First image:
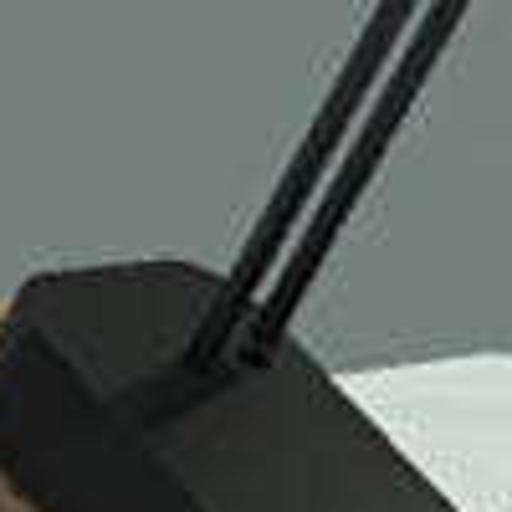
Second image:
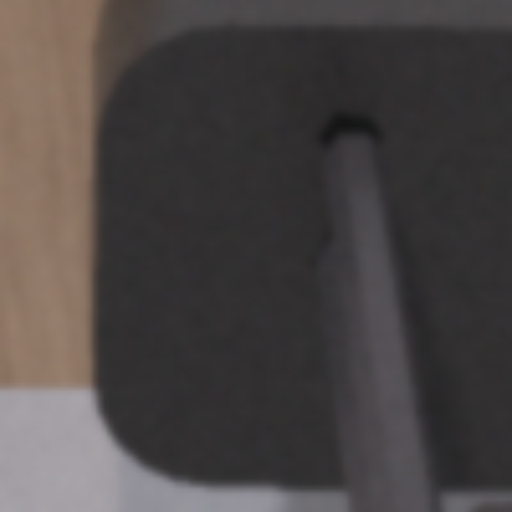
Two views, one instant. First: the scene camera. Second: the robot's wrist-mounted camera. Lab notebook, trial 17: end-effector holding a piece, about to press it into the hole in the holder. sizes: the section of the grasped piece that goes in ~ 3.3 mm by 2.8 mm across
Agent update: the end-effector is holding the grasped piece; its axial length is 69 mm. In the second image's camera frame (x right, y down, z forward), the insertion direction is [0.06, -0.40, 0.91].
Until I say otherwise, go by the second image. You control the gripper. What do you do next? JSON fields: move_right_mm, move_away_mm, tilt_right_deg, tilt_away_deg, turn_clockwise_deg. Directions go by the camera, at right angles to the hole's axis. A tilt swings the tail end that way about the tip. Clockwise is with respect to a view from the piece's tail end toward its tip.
{"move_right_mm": 0.0, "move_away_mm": 0.0, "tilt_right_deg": 0, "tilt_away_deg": 0, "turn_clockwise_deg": 0}
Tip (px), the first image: (260, 342)
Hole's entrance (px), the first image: (252, 356)
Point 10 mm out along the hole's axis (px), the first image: (300, 272)
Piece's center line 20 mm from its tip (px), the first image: (356, 172)
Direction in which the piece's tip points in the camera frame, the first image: [-0.46, 0.75, 0.47]
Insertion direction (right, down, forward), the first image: [-0.46, 0.75, 0.47]
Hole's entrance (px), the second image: (350, 143)
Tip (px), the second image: (352, 157)
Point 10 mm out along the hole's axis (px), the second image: (364, 226)
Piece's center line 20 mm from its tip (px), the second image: (380, 335)
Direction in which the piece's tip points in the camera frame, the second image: [0.06, -0.40, 0.91]
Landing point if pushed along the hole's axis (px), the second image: (350, 143)
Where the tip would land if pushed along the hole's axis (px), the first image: (252, 356)

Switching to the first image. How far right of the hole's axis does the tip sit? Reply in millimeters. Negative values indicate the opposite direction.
0.0
